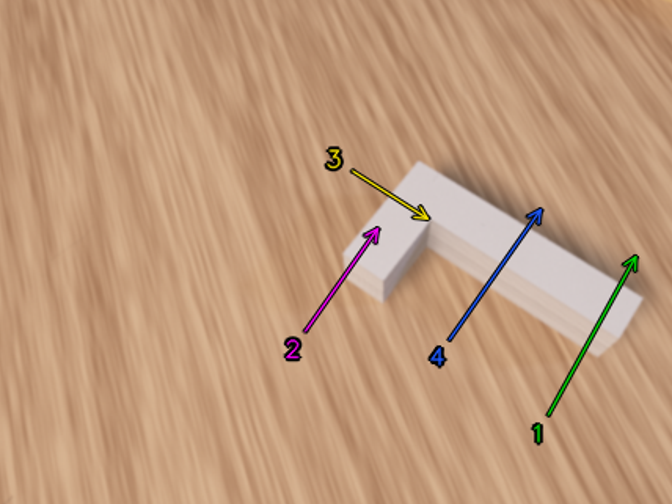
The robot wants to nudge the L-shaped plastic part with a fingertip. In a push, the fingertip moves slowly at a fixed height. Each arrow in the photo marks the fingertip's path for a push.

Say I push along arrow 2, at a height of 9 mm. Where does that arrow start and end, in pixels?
From [305, 331] to [377, 228]

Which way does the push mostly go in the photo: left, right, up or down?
up

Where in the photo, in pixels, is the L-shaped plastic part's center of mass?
[477, 255]

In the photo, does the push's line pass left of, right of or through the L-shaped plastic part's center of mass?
Left of it

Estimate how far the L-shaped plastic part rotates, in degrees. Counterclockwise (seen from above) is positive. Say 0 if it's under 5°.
-22
